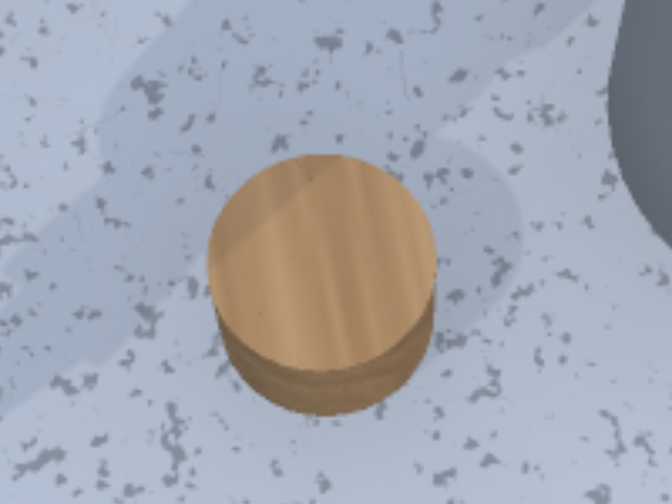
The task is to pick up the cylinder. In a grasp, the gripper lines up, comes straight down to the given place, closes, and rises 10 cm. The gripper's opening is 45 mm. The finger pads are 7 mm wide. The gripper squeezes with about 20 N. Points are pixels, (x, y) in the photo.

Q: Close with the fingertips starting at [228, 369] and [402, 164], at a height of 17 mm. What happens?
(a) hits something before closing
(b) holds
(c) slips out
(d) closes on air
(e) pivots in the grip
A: b
